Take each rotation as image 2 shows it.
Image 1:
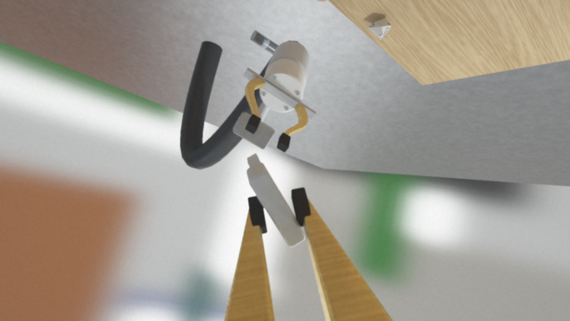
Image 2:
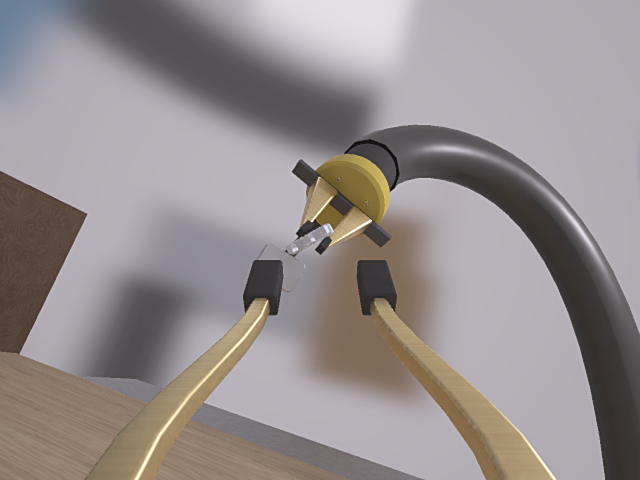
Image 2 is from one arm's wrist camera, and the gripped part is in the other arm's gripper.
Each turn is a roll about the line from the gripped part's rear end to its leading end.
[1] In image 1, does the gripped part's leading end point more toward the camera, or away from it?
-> Away
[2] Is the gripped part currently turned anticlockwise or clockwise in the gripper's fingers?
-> Clockwise
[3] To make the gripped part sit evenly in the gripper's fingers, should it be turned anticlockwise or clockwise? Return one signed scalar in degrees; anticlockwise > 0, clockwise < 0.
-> 20.6
